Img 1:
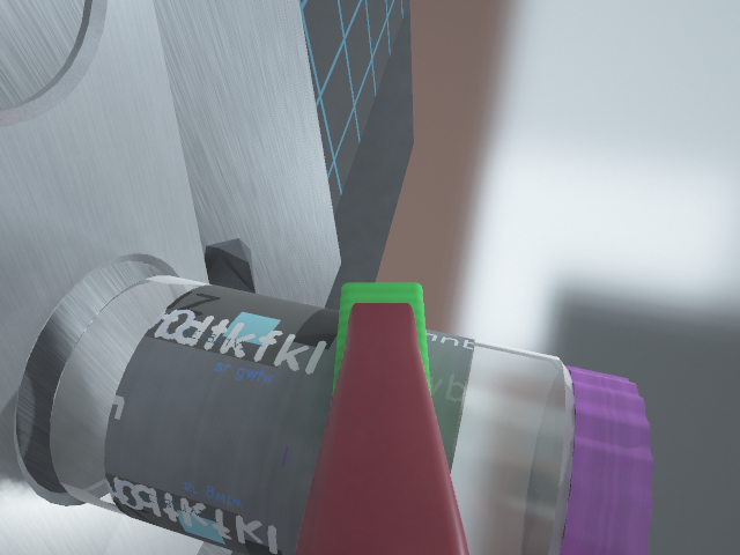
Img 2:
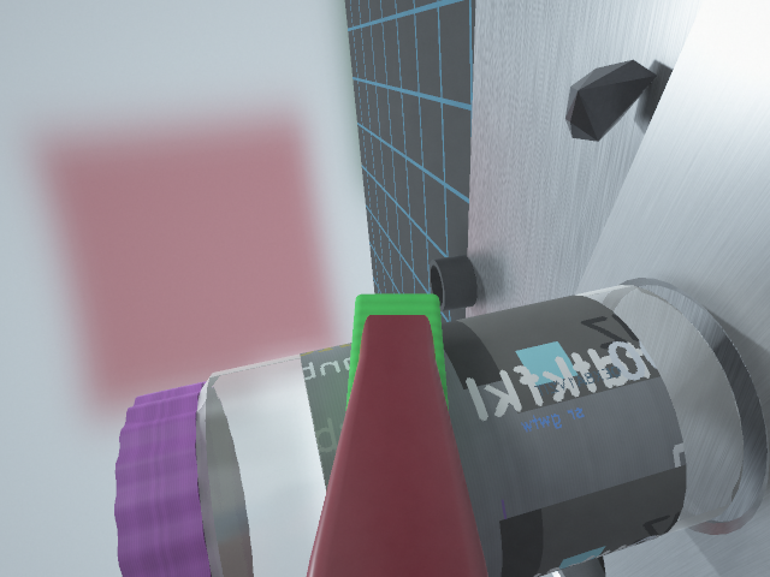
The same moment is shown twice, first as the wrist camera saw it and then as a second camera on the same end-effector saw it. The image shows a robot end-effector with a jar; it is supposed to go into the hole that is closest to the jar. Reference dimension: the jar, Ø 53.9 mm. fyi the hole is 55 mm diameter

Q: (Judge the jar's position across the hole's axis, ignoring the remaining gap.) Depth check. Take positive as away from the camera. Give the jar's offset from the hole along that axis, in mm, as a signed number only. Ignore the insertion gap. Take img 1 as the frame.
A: +2
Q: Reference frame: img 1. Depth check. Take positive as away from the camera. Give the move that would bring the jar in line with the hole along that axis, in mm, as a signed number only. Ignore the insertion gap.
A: -2
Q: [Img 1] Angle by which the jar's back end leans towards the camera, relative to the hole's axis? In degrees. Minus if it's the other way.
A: 1
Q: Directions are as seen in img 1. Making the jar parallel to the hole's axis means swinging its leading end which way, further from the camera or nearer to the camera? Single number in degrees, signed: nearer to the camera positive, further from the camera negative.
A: 1
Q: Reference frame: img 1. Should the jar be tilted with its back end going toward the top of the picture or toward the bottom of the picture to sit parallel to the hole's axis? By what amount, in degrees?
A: 2° up
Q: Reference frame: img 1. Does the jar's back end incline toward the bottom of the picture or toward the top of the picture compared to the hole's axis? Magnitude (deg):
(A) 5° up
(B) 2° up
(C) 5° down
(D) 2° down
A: D
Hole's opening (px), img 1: [123, 375]
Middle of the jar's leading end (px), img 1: [138, 383]
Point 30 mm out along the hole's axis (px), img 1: [239, 400]
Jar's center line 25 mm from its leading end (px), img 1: [231, 407]
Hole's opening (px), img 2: [659, 401]
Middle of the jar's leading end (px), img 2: [651, 397]
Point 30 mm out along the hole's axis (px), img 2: [542, 427]
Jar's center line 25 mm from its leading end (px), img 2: [554, 423]
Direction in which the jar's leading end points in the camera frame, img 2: [0.96, -0.19, 0.20]
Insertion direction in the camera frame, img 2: [0.97, -0.16, 0.18]
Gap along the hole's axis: 3 mm
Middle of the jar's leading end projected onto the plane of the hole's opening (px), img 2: [662, 394]
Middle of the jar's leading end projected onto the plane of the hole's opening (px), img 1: [127, 380]
